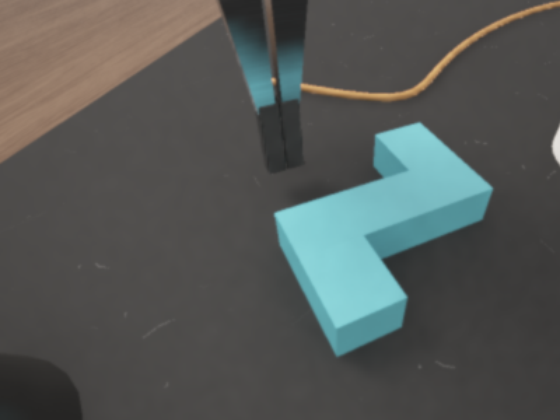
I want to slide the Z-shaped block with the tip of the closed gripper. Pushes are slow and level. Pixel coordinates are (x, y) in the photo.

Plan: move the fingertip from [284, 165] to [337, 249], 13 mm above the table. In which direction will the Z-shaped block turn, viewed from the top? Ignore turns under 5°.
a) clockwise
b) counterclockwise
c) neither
b
